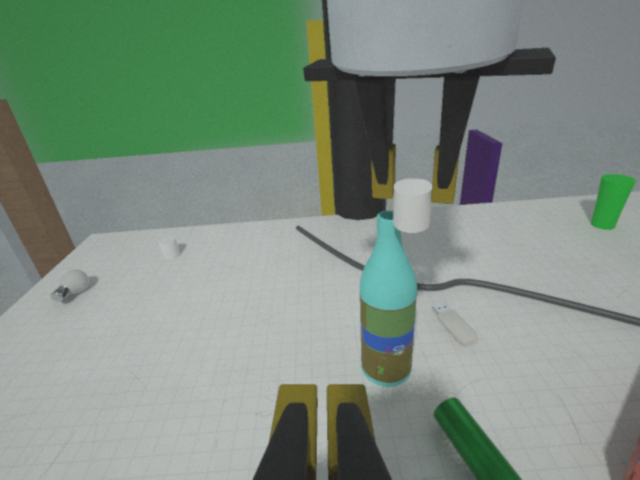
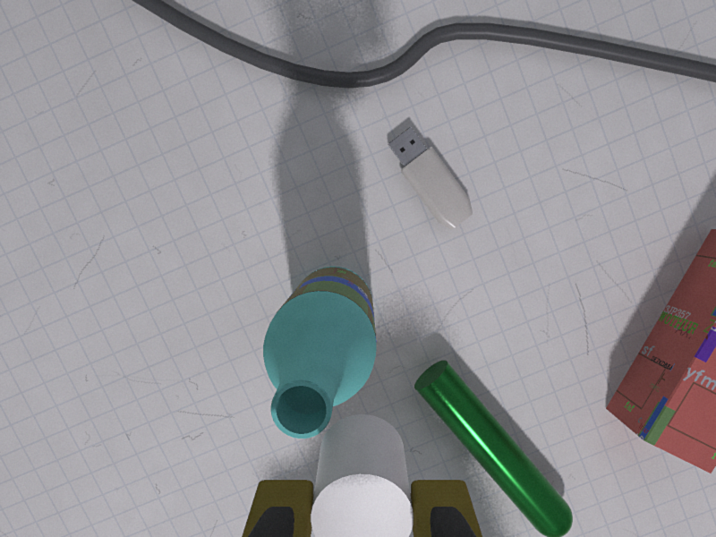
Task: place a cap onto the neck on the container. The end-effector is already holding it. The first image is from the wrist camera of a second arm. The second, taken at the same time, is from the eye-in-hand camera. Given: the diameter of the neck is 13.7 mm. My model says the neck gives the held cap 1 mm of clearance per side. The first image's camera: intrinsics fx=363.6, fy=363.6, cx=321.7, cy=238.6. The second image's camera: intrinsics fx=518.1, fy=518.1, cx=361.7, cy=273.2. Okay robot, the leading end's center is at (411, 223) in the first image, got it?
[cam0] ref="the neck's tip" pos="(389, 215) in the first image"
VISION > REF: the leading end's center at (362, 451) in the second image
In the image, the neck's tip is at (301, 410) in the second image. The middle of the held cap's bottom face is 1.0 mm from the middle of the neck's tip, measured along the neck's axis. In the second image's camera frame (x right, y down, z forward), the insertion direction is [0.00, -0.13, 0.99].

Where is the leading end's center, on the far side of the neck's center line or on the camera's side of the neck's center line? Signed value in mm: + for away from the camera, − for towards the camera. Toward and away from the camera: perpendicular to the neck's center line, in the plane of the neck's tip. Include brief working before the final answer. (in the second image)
The second image: leading end at (362, 451), neck at (301, 410)
The first image: leading end at (411, 223), neck at (389, 215)
Let g be the gap along the axis, d the offset away from the second image's camera, and s the offset to the right in the second image
s ≈ 14.7 mm
In the second image it looks 4.8 mm out along the axis: 0.4 g + 0.91 d - 0.14 s = 4.8
In the first image it looks -4.1 mm out along the axis: 0.9 g - 0.41 d - 0.15 s = -4.1
Solving: g = 1.1 mm, d = 7.1 mm
=> +7.1

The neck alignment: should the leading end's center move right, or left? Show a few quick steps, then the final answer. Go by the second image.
Leading end at (362, 451), neck at (301, 410)
Gap along the axis ≈ 1.0 mm
Pushed straight on, it lands at (362, 449)
Its miss has a component of 66.1 px right
Scale that way ≈ 4.48 px/mm
Offset = 66.1 / 4.48 = 14.8 mm
=> left

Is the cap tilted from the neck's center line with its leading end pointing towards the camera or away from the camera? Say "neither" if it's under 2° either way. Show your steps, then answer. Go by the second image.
If it were straight, the cap would be seen about 27° from end-on
It's seen about 32° from end-on
Its rear end leans 32 - 27 = 5° away from the camera, so its leading end points towards the camera
=> towards

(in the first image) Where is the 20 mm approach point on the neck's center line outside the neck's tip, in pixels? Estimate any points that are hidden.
(390, 181)

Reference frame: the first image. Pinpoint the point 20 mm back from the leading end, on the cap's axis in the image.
(412, 189)

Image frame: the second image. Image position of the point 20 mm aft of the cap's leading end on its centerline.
(362, 512)

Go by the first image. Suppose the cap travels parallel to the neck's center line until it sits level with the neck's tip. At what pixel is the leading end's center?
(411, 225)
